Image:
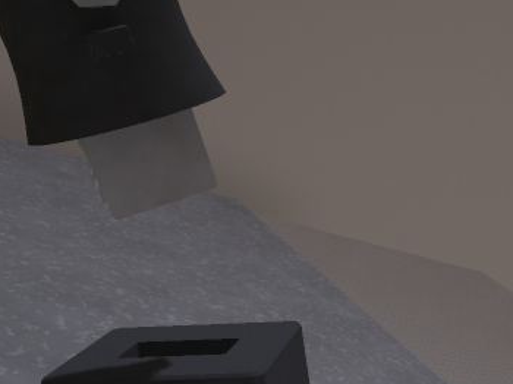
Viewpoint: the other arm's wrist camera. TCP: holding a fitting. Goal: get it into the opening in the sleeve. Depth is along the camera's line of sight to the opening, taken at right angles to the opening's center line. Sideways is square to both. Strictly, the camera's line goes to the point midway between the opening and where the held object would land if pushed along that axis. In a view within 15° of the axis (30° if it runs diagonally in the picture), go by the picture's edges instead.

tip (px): (164, 200)
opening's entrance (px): (180, 347)
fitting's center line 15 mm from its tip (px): (114, 73)
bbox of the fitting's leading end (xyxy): [111, 181, 216, 220]
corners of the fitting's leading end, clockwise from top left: (111, 212), (207, 181), (216, 187), (116, 220)
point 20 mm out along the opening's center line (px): (149, 197)
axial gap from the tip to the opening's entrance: 0.0198 m
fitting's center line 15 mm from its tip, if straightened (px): (138, 69)
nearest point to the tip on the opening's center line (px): (149, 199)
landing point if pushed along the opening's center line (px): (194, 351)
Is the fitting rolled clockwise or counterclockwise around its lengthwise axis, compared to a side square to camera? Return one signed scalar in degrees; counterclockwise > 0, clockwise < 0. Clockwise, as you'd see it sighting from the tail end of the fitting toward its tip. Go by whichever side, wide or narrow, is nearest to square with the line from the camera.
7
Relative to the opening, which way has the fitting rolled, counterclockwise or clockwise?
counterclockwise
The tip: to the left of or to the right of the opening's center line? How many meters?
0.0017 m right
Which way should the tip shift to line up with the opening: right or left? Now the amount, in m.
0.0017 m left
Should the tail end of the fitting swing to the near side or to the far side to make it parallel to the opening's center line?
far side
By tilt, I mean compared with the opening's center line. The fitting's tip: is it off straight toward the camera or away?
Away, by 7°.
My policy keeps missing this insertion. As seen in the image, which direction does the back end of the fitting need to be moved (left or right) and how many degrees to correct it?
Right, 10 degrees
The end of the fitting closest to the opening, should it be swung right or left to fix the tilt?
It should be swung left.
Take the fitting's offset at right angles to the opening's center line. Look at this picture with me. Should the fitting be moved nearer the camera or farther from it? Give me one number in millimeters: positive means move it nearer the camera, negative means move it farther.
-2.3 mm
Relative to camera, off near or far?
Near
